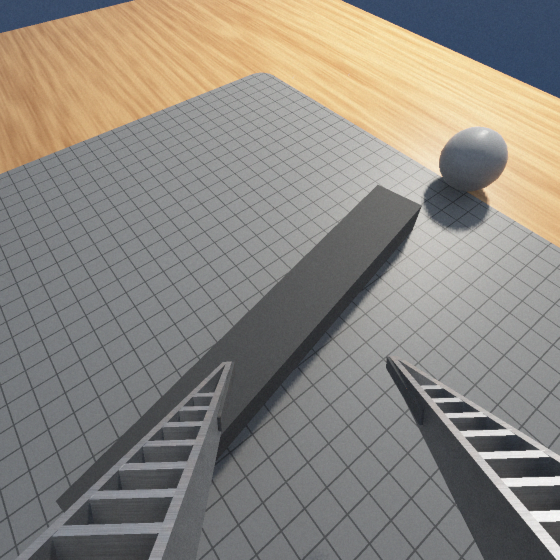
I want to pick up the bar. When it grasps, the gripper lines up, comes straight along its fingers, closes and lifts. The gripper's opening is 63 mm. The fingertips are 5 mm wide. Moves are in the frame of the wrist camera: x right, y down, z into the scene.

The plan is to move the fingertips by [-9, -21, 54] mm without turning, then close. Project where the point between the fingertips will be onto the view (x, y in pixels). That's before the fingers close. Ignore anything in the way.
[286, 305]

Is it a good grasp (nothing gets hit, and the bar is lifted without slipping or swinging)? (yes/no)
no

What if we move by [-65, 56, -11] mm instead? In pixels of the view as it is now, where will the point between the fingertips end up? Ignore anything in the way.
[146, 515]

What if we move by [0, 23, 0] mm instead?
[310, 420]

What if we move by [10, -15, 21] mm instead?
[328, 322]

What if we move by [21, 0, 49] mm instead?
[341, 344]

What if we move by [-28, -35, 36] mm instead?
[249, 280]

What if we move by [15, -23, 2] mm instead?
[345, 309]
